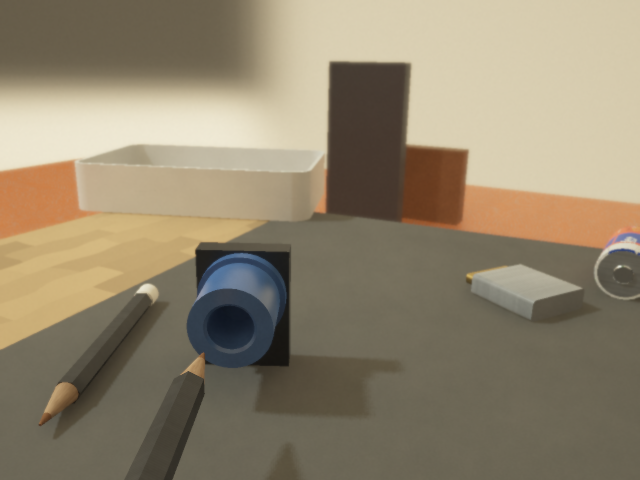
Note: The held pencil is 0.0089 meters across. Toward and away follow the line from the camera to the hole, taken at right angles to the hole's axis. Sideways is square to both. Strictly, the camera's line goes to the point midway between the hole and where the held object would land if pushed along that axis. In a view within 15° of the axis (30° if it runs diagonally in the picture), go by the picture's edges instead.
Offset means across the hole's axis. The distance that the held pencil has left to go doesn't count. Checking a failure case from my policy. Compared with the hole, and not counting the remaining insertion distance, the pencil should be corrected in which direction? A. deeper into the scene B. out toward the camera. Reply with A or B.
B
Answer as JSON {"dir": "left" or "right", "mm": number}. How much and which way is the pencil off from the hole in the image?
{"dir": "left", "mm": 5}
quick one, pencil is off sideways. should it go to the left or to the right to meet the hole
to the right
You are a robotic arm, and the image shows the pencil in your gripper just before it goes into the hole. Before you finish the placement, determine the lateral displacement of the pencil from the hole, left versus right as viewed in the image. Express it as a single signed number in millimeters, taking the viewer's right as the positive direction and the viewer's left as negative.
-5 mm
